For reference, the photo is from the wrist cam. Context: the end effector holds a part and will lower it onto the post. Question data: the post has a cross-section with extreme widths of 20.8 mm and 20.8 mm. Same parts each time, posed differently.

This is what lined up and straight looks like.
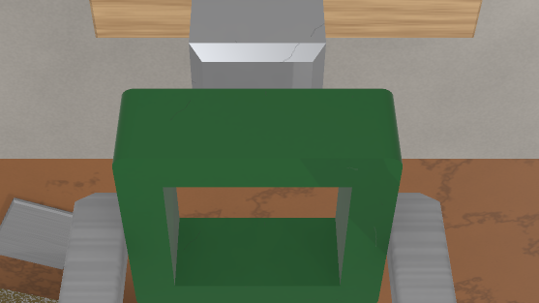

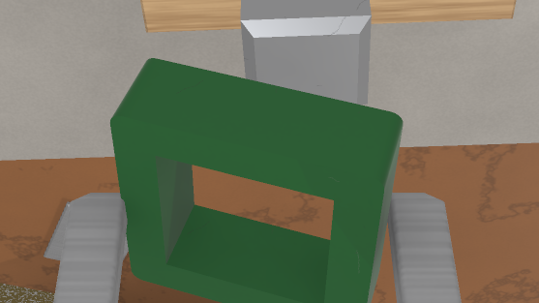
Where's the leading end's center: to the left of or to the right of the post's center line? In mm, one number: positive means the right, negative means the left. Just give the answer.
-6.5
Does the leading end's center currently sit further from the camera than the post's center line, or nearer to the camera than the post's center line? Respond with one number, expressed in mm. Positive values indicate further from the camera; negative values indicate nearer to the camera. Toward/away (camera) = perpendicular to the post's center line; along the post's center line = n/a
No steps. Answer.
-1.6
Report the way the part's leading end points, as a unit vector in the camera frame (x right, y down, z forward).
[0.31, -0.64, 0.70]
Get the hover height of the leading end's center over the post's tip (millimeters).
21.9
